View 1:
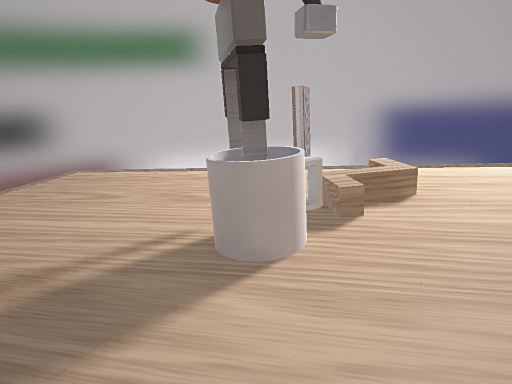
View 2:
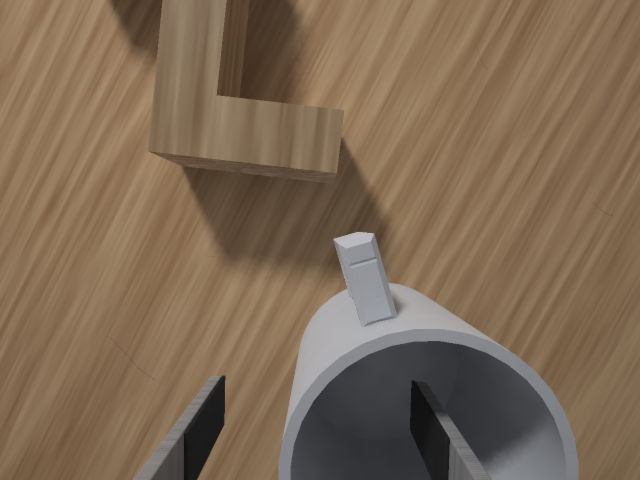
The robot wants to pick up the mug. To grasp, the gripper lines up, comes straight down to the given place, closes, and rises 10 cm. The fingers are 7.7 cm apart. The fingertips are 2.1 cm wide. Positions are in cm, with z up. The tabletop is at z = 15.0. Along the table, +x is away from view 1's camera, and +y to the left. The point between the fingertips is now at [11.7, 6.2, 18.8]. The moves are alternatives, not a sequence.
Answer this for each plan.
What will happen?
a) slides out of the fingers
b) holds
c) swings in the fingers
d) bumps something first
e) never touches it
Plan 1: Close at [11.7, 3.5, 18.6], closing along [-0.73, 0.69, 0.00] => b
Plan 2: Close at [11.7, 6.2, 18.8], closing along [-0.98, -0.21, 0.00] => b
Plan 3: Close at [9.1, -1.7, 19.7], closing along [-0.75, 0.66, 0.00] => d
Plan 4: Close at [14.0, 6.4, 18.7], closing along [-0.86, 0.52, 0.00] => d
